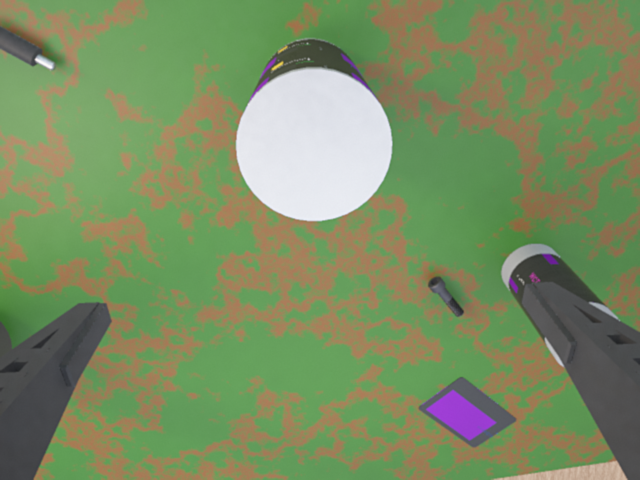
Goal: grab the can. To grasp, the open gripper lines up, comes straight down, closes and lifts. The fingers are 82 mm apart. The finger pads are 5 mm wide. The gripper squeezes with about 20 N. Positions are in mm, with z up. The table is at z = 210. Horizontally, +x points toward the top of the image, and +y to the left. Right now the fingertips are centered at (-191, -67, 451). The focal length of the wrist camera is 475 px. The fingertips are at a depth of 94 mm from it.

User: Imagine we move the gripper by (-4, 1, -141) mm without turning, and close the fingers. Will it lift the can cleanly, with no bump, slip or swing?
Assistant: Yes.

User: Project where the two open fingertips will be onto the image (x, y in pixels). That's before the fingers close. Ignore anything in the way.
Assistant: (218, 134) and (394, 127)

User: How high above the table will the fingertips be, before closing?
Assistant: 100 mm

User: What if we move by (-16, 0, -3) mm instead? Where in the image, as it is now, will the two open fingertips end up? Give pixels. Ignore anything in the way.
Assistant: (129, 363) and (503, 346)
